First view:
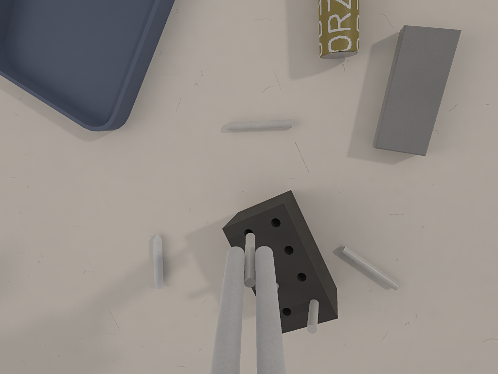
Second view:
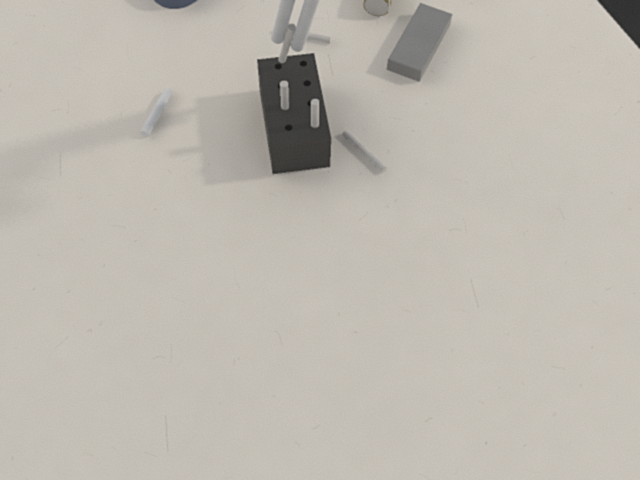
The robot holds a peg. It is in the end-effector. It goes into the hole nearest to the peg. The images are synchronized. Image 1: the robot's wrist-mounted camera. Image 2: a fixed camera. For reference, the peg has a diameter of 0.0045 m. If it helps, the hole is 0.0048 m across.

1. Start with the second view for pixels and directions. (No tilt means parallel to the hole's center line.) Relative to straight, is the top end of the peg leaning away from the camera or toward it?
It leans 12 degrees toward the camera.
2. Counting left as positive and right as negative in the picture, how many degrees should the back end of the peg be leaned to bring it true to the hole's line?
10°
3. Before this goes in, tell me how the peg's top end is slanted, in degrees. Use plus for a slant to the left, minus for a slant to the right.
-10°
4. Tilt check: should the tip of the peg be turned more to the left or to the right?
right
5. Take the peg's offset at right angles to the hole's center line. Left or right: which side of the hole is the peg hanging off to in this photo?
right
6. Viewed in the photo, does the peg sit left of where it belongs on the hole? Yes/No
No
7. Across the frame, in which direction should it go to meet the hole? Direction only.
left
